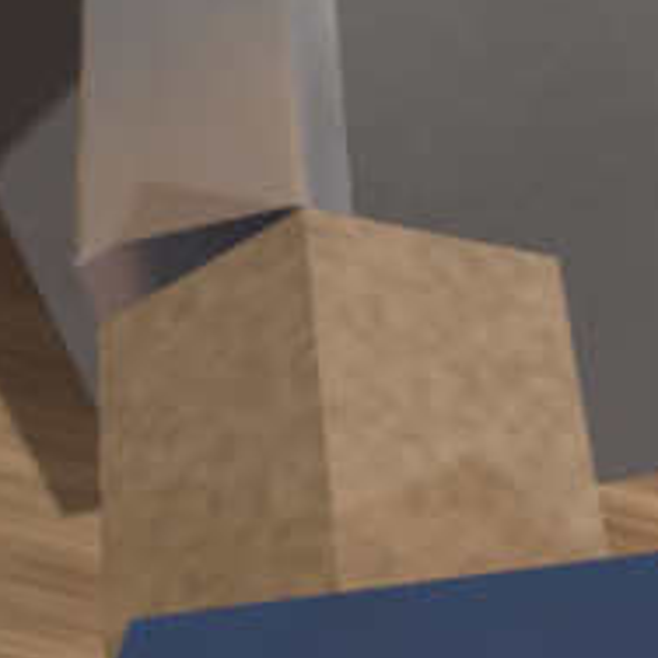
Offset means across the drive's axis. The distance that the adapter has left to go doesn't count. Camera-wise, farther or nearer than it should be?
Nearer

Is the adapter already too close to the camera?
Yes

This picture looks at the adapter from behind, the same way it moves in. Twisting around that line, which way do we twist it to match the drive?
Counterclockwise.

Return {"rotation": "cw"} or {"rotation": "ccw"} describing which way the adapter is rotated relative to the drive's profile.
{"rotation": "cw"}

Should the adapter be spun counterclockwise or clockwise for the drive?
Counterclockwise

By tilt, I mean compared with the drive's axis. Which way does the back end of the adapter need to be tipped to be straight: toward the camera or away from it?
The back end needs to be tipped toward the camera.

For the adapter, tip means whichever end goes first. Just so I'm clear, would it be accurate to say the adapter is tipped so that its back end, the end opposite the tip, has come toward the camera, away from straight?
No

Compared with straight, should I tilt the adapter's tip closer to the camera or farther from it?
Farther from the camera.

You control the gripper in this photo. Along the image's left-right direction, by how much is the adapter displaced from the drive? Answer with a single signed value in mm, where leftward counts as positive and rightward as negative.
-4.4 mm

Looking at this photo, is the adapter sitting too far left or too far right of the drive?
It's sitting too far right.
